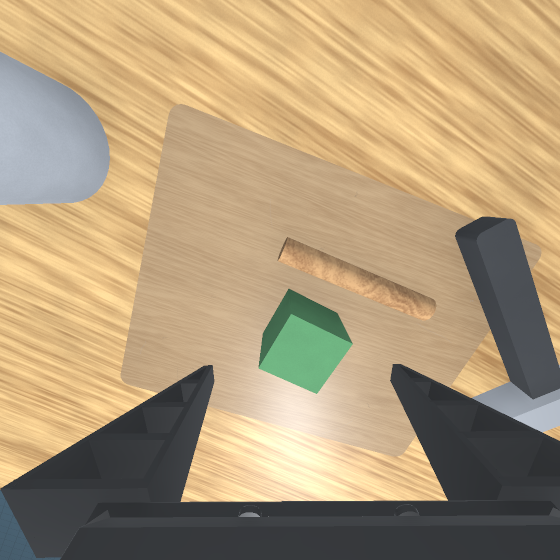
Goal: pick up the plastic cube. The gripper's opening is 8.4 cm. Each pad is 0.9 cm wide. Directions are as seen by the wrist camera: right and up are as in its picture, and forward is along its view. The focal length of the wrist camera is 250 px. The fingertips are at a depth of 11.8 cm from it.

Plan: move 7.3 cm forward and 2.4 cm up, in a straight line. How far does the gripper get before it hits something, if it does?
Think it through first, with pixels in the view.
Path of the gripper's tip: (302, 372) to (293, 305)
Height above the table: 10.1 cm to 2.4 cm
Nothing is in the way.
Answer: All the way
